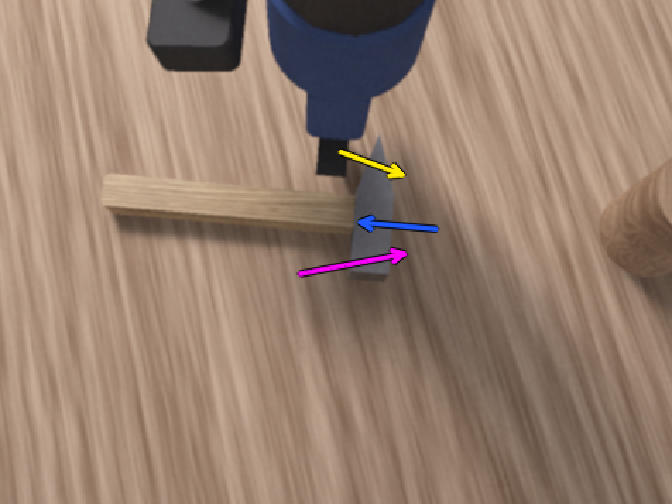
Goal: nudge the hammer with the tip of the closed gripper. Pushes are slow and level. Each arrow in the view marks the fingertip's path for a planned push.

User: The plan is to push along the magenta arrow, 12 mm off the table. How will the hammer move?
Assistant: It slides, and turns counterclockwise by about 45° (seen from above).
